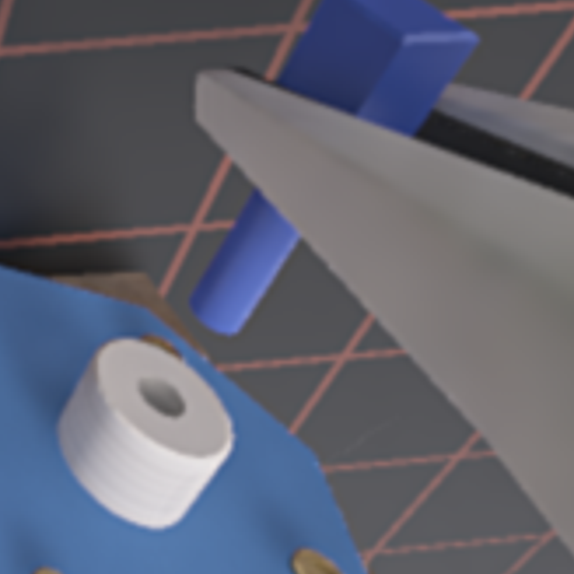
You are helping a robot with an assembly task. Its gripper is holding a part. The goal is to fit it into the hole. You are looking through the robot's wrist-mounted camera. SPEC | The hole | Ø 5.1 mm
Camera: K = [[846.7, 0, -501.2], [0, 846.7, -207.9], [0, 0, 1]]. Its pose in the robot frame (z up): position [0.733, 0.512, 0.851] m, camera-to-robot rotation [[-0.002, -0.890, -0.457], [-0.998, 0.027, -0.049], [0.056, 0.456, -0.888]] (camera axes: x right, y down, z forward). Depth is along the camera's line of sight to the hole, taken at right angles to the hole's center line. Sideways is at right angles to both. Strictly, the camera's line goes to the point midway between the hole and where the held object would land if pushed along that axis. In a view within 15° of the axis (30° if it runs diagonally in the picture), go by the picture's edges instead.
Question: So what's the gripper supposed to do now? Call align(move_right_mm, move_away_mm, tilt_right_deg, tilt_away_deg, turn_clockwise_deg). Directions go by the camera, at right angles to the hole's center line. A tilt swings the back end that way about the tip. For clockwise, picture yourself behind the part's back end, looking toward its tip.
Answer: align(0.0, 0.0, 0, 0, 0)
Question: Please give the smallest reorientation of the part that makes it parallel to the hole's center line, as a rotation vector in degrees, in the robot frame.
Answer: [0, 0, 0]
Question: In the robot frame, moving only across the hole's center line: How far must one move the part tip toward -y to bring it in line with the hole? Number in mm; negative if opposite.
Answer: 0.0
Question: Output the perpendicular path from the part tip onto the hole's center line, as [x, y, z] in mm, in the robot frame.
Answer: [0.0, 0.0, 0.0]
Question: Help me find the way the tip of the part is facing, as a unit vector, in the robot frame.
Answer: [-1.00, 0.00, 0.00]
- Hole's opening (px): (161, 395)
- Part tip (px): (211, 315)
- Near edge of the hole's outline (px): (153, 408)
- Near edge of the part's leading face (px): (206, 324)
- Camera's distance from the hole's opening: 15.7 cm
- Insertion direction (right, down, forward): [0.00, 0.89, 0.46]
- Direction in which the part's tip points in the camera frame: [0.00, 0.89, 0.46]
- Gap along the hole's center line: 16.9 mm
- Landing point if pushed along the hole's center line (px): (161, 395)
